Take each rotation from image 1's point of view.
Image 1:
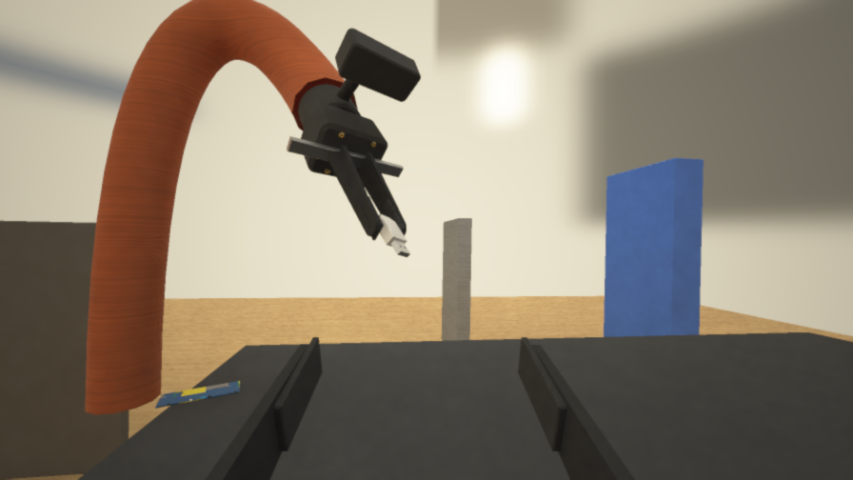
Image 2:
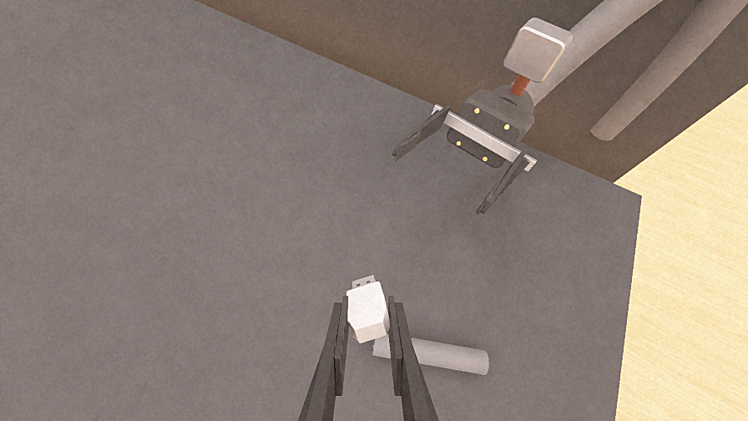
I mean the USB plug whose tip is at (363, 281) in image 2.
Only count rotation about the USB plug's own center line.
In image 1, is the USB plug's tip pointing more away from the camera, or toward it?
Toward
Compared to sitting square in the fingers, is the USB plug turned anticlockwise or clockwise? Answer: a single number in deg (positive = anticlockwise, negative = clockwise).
-16.5
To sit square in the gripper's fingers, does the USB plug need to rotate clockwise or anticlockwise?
Anticlockwise
